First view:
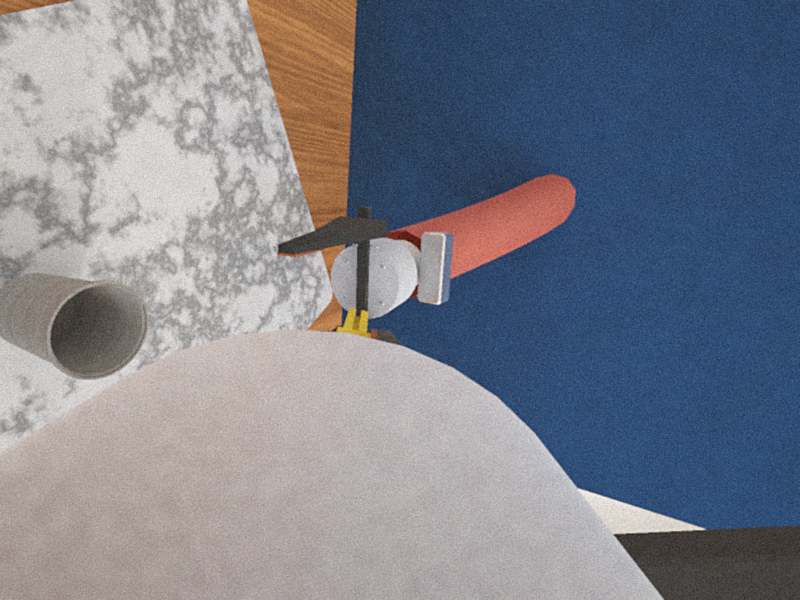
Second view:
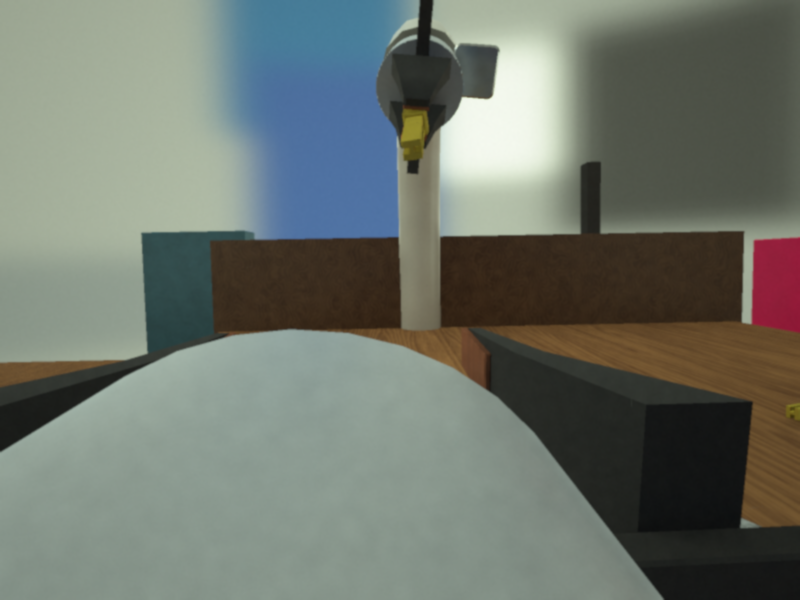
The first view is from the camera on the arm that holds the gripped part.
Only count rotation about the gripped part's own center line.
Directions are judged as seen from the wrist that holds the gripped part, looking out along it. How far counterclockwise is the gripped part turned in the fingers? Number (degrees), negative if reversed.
-14
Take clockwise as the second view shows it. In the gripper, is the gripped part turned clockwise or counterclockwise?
counterclockwise
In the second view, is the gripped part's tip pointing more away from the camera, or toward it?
toward
